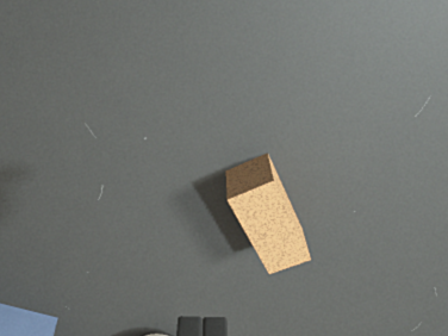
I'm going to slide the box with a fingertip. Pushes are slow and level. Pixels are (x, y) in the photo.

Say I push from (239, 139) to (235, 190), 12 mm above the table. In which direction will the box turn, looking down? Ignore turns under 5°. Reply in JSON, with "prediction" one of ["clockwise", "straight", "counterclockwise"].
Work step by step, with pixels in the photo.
In the photo, it goes mostly down.
The center of mass is at (268, 215). Projected to the push's height, it's at (267, 209).
The push's line passes left of the center of mass.
Pushing down, left of the center of mass, turns it counterclockwise.
Answer: {"prediction": "counterclockwise"}
